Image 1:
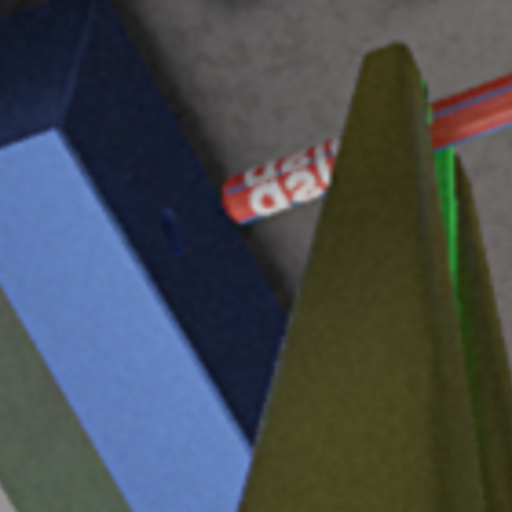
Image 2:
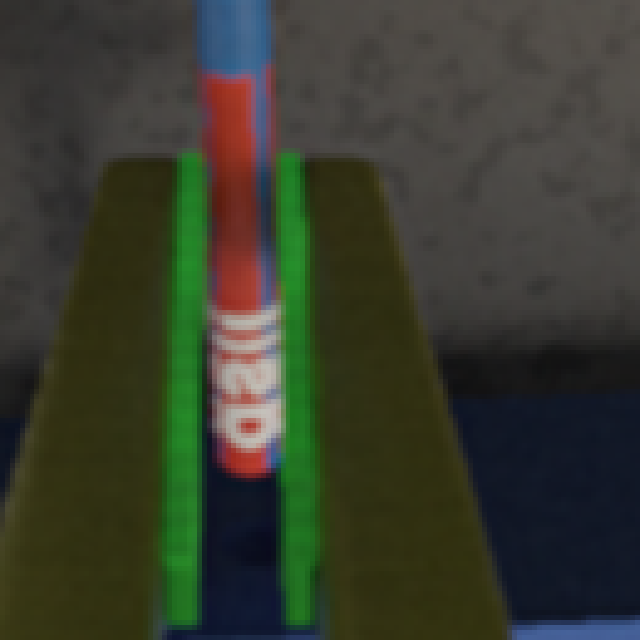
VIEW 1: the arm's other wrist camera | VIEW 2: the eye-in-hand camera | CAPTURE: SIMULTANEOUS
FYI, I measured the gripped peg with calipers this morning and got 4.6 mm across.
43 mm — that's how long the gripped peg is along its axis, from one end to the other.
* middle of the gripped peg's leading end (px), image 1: (230, 202)
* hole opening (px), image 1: (172, 231)
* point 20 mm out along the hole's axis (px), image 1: (357, 166)
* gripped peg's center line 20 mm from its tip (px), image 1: (413, 134)
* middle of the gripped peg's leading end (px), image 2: (250, 458)
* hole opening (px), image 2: (257, 542)
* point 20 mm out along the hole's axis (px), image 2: (257, 296)
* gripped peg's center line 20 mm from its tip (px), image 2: (240, 211)
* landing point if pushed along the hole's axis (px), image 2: (250, 535)
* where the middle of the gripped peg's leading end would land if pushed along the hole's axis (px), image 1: (171, 223)
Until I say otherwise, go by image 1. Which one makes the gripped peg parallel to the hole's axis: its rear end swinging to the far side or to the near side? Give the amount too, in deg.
2.4° to the far side
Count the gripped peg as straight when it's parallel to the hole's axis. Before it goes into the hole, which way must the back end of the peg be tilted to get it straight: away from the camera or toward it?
The back end must be tilted 2.4° away from the camera.
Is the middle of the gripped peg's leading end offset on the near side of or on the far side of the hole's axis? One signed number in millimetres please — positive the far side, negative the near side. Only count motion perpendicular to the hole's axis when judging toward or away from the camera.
0.4
